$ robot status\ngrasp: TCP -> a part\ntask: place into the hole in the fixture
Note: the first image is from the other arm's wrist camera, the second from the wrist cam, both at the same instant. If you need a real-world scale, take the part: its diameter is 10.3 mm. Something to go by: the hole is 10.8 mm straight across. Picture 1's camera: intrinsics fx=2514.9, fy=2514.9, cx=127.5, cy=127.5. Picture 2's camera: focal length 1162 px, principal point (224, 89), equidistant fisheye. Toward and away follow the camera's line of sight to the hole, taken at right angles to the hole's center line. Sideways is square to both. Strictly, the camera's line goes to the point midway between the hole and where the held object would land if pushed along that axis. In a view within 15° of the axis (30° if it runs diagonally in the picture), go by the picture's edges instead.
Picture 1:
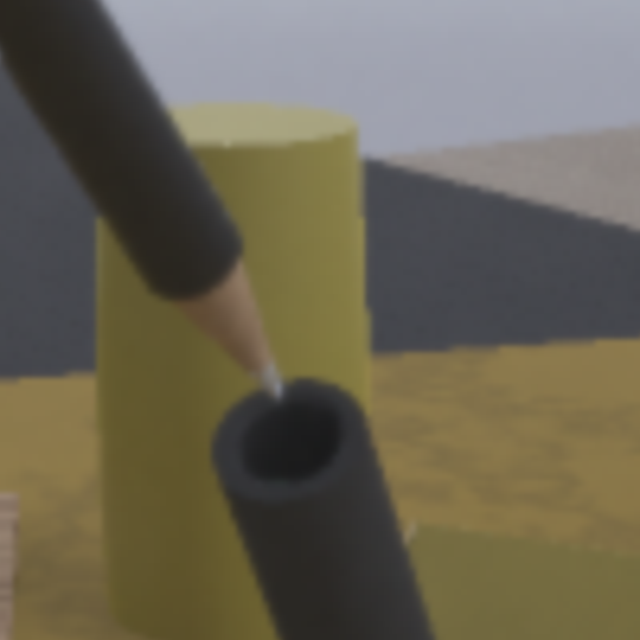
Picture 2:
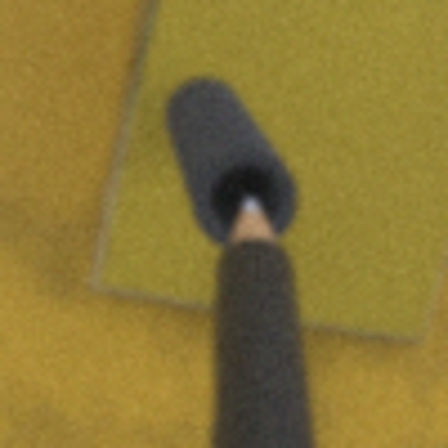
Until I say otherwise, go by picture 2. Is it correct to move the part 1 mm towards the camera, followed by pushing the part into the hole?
No. That move goes the wrong way. Tilt the part's rear end 9 deg right and 4 deg towards the camera, pivoting on its leading end. Shift the part 1 mm away from the camera. Then guide it straight in.
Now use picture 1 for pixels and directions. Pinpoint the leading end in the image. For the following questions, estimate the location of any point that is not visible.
(277, 394)
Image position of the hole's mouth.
(288, 438)
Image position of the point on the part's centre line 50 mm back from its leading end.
(76, 72)
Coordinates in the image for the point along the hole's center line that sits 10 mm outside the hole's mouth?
(265, 371)
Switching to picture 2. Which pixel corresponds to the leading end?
(250, 203)
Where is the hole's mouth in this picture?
(245, 201)
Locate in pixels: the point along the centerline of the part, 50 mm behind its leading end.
(260, 383)
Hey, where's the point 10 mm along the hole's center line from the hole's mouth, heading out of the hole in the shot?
(254, 219)
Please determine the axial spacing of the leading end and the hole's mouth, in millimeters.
5 mm
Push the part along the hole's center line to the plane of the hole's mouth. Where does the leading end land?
(245, 194)
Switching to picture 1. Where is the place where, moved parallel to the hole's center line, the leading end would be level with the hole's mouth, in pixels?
(290, 430)
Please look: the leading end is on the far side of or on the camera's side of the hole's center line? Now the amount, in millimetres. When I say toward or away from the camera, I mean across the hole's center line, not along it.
far side, 1 mm
